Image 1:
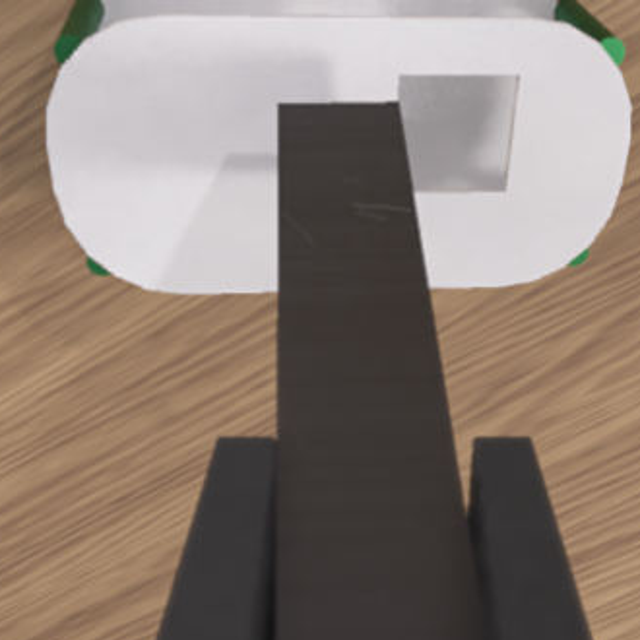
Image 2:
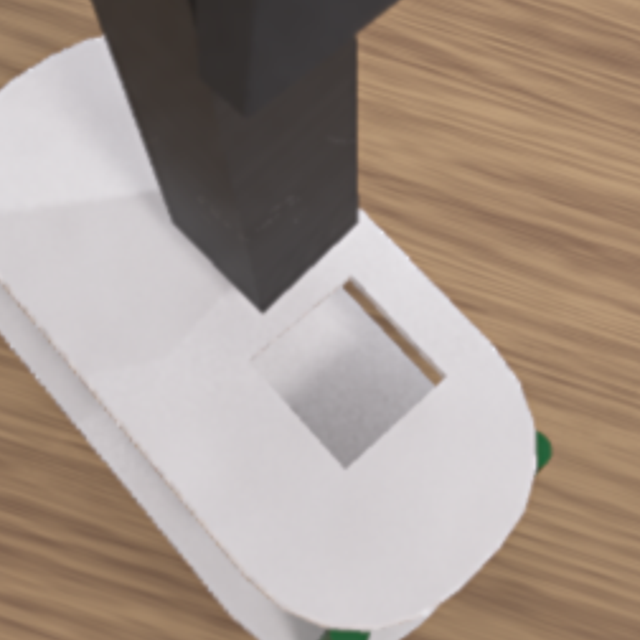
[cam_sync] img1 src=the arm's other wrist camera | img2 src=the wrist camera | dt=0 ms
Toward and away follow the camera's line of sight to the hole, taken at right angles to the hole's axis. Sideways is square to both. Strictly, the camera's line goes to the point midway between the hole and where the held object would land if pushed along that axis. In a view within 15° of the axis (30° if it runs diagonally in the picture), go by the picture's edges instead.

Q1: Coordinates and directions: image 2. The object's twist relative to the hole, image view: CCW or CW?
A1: CCW
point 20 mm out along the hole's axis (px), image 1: [478, 184]
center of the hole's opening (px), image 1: [454, 135]
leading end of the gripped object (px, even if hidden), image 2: [265, 225]
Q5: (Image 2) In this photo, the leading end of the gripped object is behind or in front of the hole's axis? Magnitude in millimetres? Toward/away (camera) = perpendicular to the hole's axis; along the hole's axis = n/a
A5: behind, 11 mm
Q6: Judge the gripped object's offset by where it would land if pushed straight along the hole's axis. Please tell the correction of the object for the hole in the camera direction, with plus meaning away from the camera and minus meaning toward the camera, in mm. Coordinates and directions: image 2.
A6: -11 mm
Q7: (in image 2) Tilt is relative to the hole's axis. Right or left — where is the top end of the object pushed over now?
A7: It is pushed over to the left.
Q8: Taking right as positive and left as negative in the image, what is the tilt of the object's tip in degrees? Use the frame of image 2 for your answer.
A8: 7.1°
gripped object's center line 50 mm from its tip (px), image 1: [356, 382]
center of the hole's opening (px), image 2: [348, 368]
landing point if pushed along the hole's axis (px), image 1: [333, 129]
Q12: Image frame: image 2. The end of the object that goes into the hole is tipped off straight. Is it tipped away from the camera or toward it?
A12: away
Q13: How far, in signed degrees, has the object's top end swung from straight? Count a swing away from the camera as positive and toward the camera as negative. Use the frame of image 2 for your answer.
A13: -6.9°
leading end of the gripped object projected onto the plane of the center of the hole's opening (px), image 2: [258, 258]
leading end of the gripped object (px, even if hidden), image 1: [339, 154]
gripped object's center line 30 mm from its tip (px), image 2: [248, 131]
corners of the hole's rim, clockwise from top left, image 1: [398, 74], [520, 74], [506, 192], [392, 193]
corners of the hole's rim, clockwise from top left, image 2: [247, 360], [351, 274], [447, 376], [345, 470]
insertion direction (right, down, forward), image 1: [-0.11, -0.61, 0.78]
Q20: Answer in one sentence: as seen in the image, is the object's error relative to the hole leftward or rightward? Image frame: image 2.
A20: Its error is leftward.
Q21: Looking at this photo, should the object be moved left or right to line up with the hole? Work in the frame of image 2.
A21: It should be moved right.
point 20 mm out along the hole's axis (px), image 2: [371, 313]
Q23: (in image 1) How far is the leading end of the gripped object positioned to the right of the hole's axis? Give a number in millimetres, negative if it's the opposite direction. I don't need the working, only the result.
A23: -18
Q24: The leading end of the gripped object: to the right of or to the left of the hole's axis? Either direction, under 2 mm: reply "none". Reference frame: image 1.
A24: left
